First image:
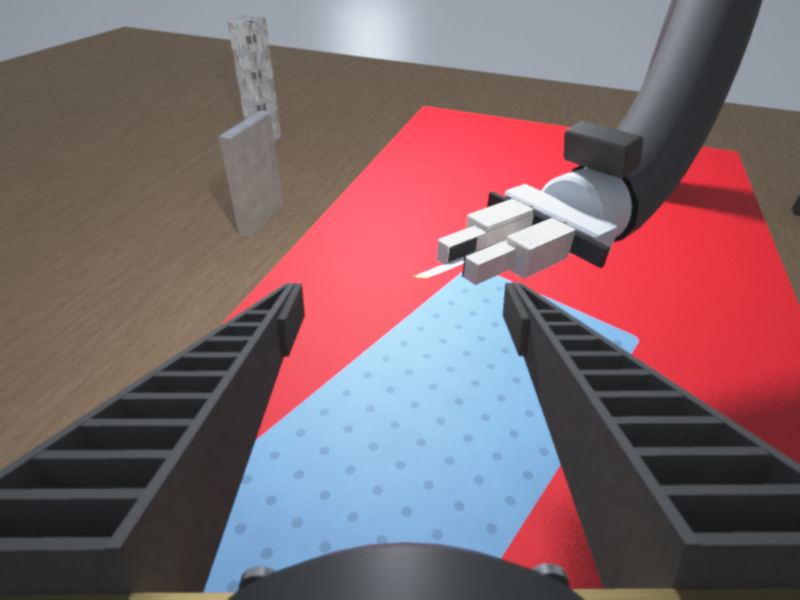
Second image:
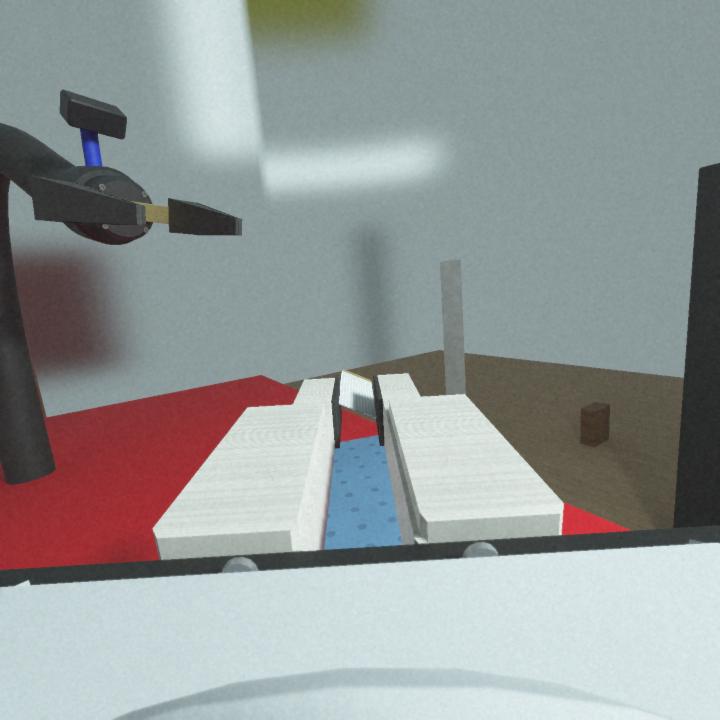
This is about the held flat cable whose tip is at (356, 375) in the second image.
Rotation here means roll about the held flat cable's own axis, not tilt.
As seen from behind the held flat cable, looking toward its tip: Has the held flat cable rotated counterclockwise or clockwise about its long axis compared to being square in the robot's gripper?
clockwise
